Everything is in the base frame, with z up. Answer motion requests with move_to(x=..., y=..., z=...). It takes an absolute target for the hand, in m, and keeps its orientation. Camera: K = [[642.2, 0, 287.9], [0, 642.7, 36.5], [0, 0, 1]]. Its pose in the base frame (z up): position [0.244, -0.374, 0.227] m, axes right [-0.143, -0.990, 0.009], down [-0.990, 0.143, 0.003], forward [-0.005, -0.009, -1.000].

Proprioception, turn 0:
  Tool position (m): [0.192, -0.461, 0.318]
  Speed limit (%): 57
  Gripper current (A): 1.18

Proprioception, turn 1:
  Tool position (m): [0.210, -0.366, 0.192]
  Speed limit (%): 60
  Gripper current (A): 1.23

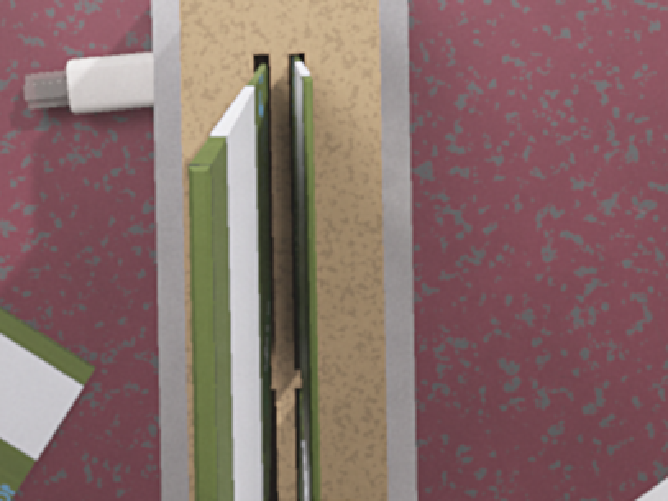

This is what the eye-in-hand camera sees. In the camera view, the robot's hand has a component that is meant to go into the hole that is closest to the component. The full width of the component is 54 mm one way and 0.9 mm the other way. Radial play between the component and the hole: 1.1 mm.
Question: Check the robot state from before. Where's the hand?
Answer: [0.210, -0.366, 0.192]
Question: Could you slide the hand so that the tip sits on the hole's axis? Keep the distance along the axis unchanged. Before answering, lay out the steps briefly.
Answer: Now at [0.210, -0.366, 0.192]
Move by [0.001, 0.000, 0.000]
x: 0.210 + 0.001 = 0.211
y: -0.366 + 0.000 = -0.366
z: 0.192 + 0.000 = 0.192
Answer: move_to(x=0.211, y=-0.366, z=0.192)
